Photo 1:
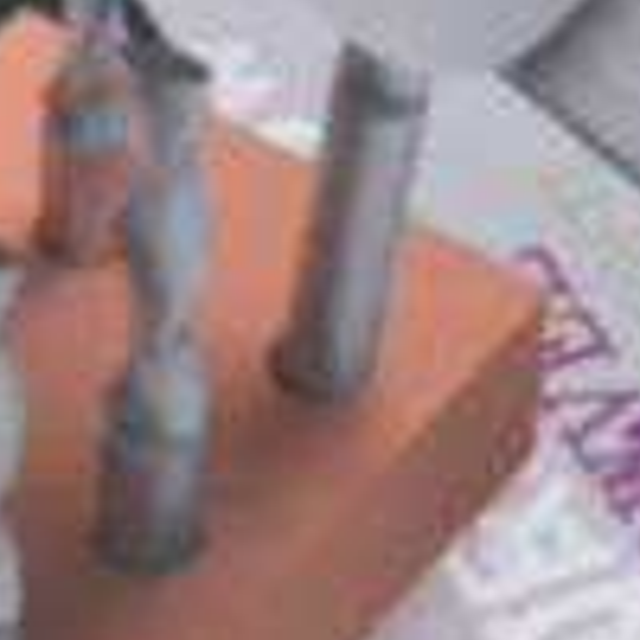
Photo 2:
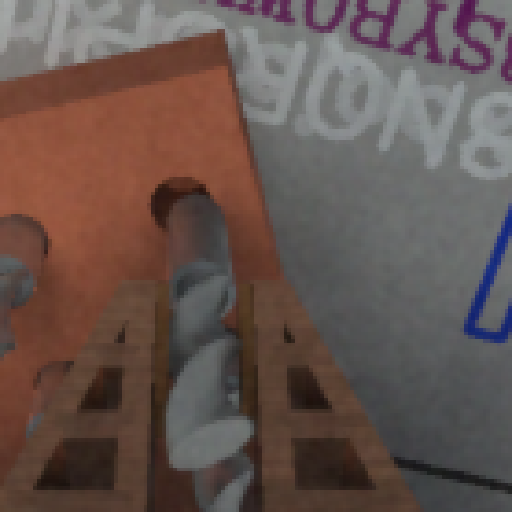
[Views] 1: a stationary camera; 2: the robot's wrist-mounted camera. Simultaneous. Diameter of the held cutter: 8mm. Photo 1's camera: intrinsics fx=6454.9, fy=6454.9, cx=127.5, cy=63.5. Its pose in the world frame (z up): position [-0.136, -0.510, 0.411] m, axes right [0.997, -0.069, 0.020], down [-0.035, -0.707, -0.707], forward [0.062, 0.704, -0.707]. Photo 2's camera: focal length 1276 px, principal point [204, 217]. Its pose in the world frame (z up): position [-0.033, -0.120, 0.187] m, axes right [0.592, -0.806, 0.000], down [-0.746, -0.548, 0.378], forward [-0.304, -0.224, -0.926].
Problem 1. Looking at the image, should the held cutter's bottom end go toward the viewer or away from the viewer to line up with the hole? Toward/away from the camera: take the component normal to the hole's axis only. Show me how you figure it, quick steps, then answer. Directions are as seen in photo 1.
Photo 1: leading end at [323, 370], hole at [319, 359]
Photo 2: leading end at [196, 220], hole at [181, 206]
Let g be the gap along the axis, d the offset away from photo 1's camera, and s the offset to the right in photo 1
s ≈ 0.4 mm
In photo 1 it looks -0.8 mm out along the axis: 0.68 g + 0.74 d = -0.8
In photo 2 it looks 1.9 mm out along the axis: 0.37 g - 0.61 d - 0.7 s = 1.9
Solving: g = 1.6 mm, d = -2.6 mm
Answer: Away
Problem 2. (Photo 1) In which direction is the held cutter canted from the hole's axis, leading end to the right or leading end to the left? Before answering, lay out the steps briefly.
Leading end at [323, 370]
30 mm back along its center line: [379, 98]
If it were straight, that would be at [339, 111]
The difference has a component of 38.7 px to the right
At about 12.8 px/mm, that's 38.7 / 12.8 = 3.0 mm
Its tail end leans asin(3.0 / 30) = 6° that way, so its leading end points to the left
Answer: Left
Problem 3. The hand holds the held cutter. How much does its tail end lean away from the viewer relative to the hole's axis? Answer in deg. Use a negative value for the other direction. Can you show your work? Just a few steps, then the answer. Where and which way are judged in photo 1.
If it were straight, the held cutter would be seen about 42° from end-on
It's seen about 46° from end-on
Its tail end leans 46 - 42 = 4° away from the viewer, so its leading end points toward the viewer
Answer: 4
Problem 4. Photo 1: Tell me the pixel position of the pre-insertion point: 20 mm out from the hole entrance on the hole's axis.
[329, 190]
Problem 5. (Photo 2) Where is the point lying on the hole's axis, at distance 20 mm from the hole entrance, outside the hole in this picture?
[178, 264]
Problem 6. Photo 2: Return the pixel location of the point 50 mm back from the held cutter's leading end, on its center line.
[205, 352]
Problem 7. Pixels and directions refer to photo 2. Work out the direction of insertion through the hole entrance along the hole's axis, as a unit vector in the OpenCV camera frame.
[0.00, -0.38, 0.93]
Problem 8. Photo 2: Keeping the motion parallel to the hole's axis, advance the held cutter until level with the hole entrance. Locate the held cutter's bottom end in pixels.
[196, 216]
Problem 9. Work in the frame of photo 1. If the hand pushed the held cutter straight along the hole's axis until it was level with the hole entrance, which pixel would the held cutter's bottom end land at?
[322, 383]
